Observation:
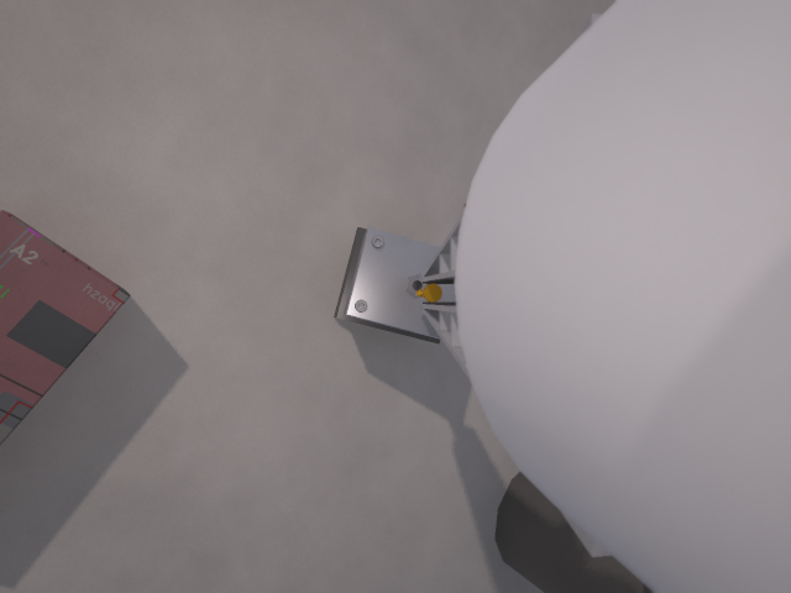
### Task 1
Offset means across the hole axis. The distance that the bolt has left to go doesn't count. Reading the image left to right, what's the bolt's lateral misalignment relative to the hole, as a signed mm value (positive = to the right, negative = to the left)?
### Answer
-1.1 mm
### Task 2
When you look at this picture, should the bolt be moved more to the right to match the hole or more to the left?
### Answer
right
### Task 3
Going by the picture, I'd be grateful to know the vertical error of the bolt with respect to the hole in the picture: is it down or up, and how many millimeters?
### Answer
Down, 3.7 mm
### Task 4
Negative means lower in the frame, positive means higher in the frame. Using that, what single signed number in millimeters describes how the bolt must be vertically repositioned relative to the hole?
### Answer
+3.7 mm
